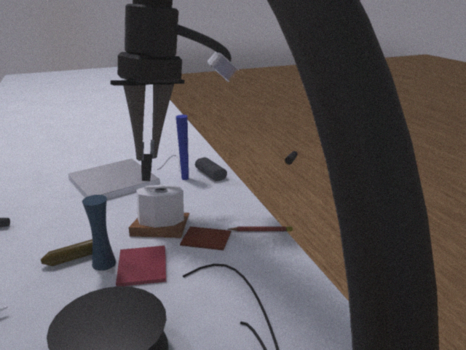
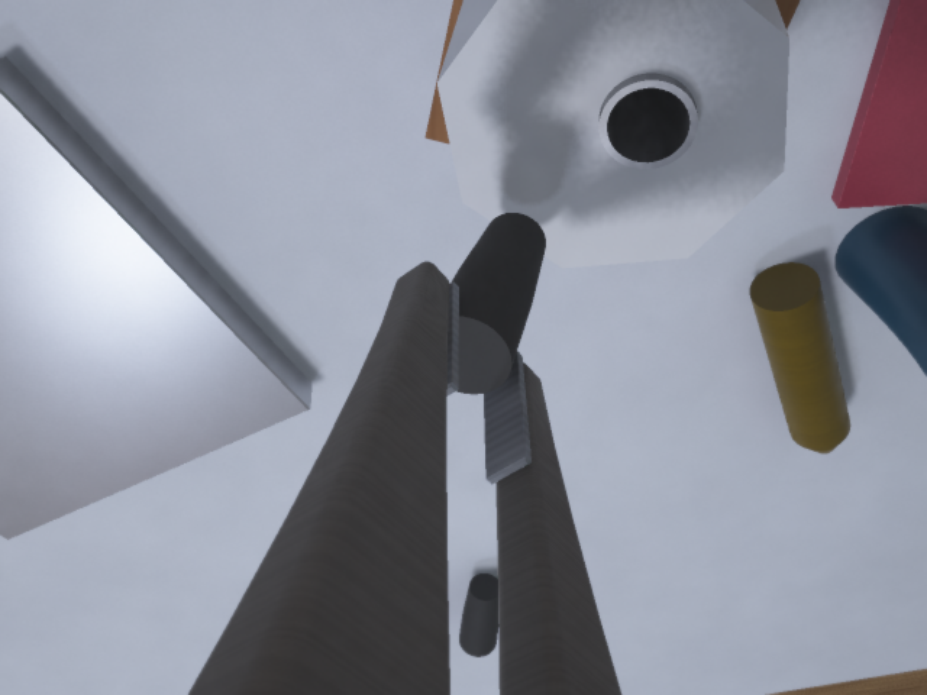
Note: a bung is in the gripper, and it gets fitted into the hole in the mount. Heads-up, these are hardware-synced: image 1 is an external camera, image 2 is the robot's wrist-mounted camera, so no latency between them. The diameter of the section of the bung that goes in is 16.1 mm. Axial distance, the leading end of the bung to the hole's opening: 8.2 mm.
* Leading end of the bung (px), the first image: (145, 180)
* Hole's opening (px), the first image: (161, 189)
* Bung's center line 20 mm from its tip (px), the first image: (146, 168)
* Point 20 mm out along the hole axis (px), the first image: (160, 176)
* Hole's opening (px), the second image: (648, 126)
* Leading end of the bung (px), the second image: (515, 240)
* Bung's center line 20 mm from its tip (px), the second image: (493, 290)
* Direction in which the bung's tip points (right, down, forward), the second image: [0.26, -0.58, 0.78]
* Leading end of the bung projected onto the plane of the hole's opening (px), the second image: (518, 219)
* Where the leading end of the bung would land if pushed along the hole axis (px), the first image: (146, 185)

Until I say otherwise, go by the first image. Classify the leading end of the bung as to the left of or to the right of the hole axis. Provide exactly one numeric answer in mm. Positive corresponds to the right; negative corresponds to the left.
-22.5

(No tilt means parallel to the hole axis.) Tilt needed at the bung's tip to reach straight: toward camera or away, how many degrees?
Away, 8°

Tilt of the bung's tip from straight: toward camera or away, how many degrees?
Toward, 8°

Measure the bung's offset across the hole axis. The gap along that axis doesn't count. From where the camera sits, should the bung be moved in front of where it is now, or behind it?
in front

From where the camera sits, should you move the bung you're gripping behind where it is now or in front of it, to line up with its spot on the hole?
In front
